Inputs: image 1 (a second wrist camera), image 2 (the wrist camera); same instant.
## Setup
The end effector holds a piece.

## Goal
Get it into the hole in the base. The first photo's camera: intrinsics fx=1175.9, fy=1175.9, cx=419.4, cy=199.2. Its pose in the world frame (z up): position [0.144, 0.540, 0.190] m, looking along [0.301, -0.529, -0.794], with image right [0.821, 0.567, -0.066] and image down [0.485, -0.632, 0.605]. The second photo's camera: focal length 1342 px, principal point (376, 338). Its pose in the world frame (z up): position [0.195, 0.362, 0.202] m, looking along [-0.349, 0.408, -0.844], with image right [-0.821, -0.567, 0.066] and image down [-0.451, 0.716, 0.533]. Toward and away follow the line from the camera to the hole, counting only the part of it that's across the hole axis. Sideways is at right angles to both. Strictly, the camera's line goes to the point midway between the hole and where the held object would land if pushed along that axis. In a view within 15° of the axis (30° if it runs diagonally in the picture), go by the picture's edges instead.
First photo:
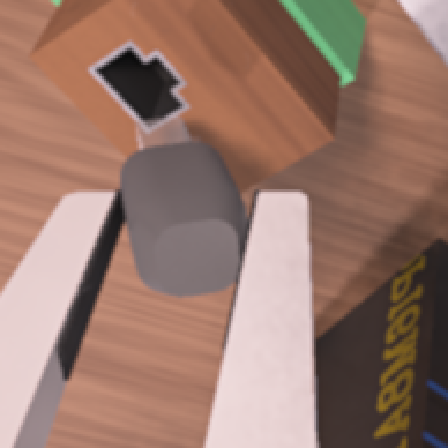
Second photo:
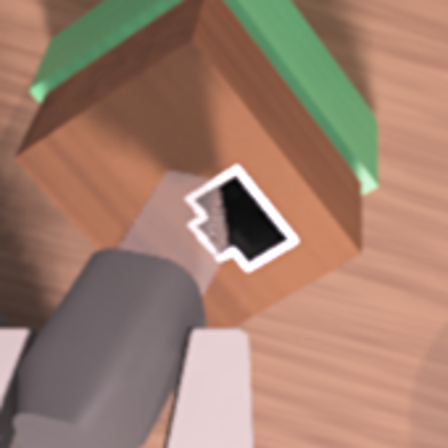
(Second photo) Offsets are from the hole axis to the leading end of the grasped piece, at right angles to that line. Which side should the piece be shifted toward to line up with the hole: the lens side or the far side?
the far side
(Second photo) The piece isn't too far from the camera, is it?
No, it isn't.
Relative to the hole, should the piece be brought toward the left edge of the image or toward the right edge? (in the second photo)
It should be brought toward the right edge.
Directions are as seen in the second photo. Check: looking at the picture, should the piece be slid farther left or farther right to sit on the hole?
Farther right
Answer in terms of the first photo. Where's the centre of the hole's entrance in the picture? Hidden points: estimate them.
(139, 88)
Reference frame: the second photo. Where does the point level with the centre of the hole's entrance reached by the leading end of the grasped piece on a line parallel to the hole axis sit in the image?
(206, 176)
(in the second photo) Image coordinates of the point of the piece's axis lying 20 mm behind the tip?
(132, 322)
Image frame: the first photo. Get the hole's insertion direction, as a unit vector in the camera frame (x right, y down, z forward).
[0.00, -0.57, 0.82]
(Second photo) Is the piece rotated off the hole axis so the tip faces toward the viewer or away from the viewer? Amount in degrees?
17 deg toward
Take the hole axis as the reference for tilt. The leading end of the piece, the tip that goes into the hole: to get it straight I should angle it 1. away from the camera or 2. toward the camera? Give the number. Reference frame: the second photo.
1
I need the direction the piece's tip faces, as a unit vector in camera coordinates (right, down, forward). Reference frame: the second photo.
[0.30, -0.71, 0.64]
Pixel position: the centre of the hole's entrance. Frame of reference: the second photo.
(242, 219)
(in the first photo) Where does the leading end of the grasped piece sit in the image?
(163, 156)
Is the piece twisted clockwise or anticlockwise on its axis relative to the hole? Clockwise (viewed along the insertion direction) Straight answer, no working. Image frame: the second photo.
clockwise
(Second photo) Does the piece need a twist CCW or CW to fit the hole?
It needs a 34° twist CCW.
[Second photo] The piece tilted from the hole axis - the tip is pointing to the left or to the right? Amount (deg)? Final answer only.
14 deg right
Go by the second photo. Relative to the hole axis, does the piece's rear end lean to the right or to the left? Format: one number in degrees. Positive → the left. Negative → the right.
14
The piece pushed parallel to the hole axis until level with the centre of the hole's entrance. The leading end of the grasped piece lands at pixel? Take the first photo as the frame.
(173, 125)
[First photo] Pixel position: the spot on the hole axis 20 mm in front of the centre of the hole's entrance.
(111, 160)
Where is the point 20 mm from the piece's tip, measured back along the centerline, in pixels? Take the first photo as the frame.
(179, 203)
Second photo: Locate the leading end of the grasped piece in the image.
(199, 209)
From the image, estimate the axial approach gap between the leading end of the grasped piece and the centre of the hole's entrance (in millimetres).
8.8
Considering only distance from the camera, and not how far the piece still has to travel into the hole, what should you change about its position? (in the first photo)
Move it closer to the camera
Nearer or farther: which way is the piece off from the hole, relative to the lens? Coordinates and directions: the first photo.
Farther
